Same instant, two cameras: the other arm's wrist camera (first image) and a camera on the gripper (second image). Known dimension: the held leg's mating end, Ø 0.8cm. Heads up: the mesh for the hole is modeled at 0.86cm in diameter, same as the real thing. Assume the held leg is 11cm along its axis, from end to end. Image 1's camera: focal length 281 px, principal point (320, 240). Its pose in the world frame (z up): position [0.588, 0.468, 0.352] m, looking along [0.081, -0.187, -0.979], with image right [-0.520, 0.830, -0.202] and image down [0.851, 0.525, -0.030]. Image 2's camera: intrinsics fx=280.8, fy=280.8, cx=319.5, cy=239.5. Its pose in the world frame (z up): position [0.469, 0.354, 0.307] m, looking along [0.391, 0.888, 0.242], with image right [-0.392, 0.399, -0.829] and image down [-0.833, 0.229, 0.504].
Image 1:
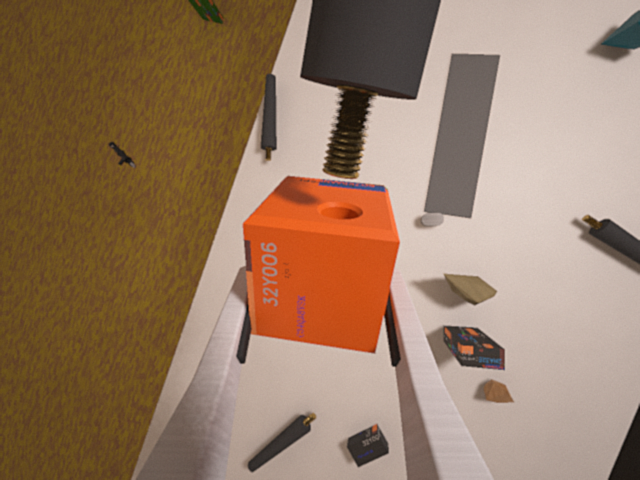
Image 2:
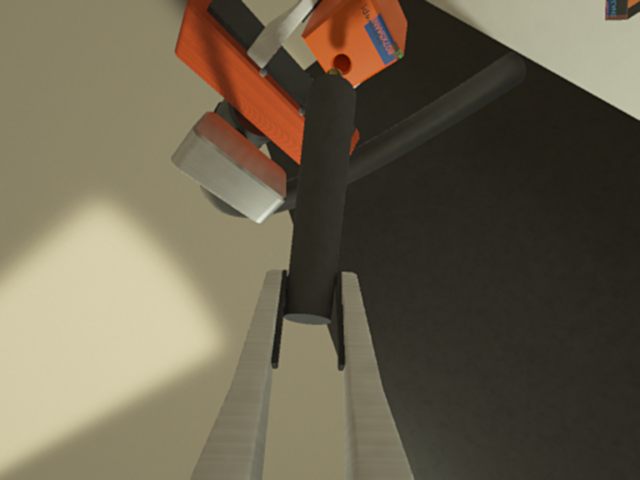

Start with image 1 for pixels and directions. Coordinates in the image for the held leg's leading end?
(340, 174)
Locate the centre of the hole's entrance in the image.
(339, 210)
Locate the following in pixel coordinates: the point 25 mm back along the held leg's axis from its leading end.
(370, 27)
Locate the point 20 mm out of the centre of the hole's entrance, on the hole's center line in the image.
(349, 113)
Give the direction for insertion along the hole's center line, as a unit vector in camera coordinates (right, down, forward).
[-0.06, 0.88, 0.47]
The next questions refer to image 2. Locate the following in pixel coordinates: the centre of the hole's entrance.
(341, 64)
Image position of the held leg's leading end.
(333, 76)
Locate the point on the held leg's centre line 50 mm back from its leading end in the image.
(325, 157)
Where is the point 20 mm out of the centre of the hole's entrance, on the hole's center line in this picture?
(333, 89)
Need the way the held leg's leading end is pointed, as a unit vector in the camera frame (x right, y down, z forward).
[0.09, -0.88, 0.46]
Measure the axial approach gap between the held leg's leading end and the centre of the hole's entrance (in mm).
8.7 mm
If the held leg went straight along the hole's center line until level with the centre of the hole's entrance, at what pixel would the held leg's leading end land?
(337, 65)
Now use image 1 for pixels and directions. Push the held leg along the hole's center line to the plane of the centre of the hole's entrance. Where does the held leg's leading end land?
(336, 213)
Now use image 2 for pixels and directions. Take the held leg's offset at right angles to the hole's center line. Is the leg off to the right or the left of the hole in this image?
The left
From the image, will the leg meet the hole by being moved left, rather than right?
No
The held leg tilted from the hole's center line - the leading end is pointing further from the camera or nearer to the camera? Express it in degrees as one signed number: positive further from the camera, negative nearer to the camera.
-1
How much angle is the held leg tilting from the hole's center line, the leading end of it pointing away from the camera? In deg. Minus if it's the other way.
-1
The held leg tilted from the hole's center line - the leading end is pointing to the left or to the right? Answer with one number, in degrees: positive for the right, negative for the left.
-7
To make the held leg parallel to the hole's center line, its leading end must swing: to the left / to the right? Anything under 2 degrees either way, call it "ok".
Right
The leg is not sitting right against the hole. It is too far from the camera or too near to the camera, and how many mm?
Too far from the camera, by 1.3 mm.
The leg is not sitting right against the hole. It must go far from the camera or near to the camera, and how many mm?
Near to the camera, by 1.3 mm.
